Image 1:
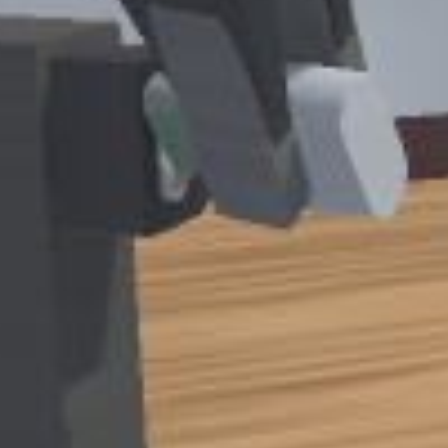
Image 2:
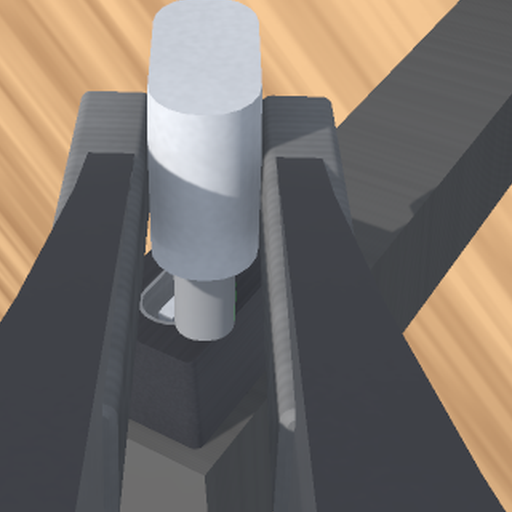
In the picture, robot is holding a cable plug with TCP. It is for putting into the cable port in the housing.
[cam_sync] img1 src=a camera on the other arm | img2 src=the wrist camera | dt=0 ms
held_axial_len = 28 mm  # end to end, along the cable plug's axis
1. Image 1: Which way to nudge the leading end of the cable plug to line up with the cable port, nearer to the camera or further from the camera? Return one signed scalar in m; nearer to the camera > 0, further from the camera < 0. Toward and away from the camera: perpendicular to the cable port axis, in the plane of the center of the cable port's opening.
-0.0040
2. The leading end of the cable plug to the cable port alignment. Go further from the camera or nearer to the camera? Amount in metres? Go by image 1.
Further, 0.0040 m
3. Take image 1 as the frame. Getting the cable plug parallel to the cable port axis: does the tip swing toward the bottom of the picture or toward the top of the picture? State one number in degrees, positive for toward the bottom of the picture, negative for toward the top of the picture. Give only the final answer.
+2
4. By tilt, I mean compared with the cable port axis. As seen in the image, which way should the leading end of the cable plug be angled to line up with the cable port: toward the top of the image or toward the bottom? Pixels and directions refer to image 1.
bottom
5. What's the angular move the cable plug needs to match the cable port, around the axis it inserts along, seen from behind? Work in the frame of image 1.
33 degrees clockwise
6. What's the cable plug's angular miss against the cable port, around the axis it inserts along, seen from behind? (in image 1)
33 degrees counterclockwise
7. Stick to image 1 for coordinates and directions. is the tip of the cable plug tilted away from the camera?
yes
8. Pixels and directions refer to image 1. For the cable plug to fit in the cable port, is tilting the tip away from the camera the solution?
No
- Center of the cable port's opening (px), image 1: [172, 141]
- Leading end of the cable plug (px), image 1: [168, 123]
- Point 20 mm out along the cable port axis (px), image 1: [319, 152]
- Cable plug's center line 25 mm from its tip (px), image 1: [352, 144]
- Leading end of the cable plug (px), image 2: [205, 293]
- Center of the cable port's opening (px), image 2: [195, 277]
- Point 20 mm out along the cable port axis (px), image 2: [182, 116]
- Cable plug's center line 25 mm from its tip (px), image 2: [205, 81]
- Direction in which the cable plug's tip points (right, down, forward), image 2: [-0.01, 0.80, 0.60]
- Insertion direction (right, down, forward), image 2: [0.05, 0.81, 0.59]
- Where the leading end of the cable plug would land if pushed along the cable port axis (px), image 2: [206, 306]
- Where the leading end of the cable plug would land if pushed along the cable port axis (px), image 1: [155, 122]
